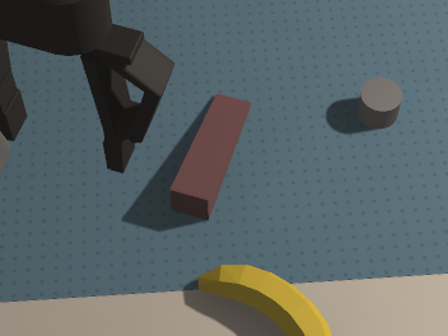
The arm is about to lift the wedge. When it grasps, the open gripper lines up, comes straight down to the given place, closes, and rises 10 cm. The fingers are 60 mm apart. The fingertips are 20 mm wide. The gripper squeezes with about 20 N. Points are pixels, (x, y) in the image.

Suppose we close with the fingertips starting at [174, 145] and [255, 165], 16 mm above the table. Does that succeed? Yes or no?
Yes
